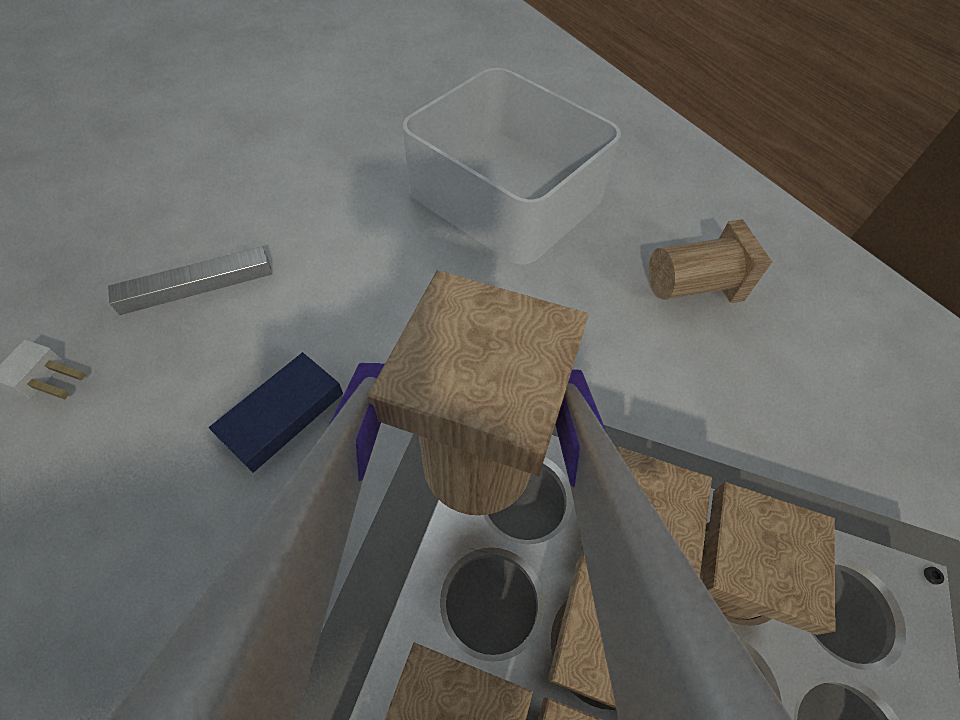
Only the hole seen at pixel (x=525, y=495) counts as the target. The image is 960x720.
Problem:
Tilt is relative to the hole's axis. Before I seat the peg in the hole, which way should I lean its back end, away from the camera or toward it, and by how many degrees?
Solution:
Toward the camera, by 2 degrees.

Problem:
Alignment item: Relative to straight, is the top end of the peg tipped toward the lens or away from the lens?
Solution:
The top end is tipped 2° away from the lens.

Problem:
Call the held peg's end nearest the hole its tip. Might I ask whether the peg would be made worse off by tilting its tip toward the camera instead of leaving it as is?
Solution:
Yes

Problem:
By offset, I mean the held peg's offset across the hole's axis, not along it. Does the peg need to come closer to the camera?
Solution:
No.

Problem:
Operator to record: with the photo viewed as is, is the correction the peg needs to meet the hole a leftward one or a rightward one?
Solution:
Rightward

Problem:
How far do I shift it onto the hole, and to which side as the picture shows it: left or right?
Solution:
17.5 mm to the right
